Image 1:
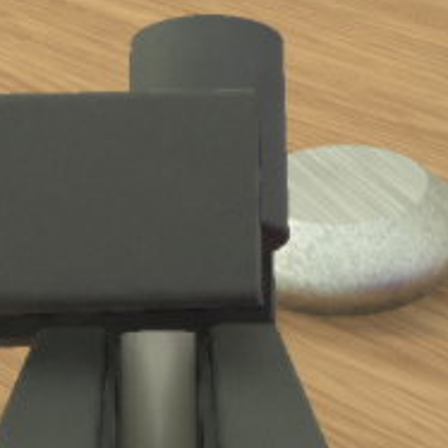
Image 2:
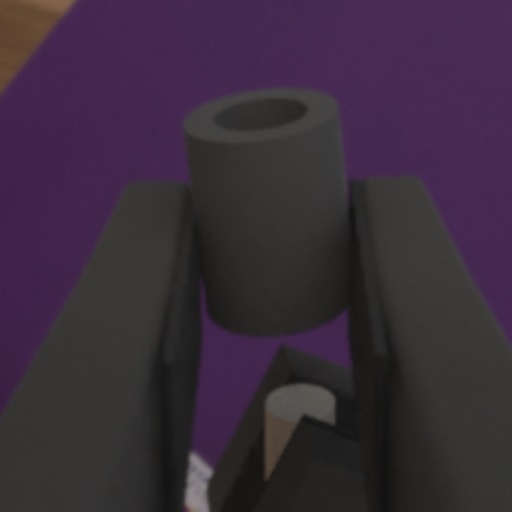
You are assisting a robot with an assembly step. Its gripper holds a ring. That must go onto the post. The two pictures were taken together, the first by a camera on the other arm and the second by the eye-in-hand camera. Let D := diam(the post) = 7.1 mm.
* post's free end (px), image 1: [158, 335]
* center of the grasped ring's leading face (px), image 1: [209, 242]
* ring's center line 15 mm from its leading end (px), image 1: [207, 95]
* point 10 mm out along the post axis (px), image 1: [158, 228]
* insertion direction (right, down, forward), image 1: [0.03, 0.95, -0.30]
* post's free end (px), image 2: [300, 402]
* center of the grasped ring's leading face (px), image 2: [282, 300]
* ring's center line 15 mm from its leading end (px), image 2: [266, 164]
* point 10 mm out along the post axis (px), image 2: [300, 310]
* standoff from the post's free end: 8.8 mm
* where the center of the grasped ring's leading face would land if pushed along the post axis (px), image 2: [282, 379]
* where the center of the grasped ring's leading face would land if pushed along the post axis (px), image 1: [210, 335]

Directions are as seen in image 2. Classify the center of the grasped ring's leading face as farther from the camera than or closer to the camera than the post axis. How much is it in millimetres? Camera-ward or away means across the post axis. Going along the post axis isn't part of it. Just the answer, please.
4.7 mm farther

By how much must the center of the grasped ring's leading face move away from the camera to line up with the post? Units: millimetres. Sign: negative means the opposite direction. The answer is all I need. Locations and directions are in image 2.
-4.7
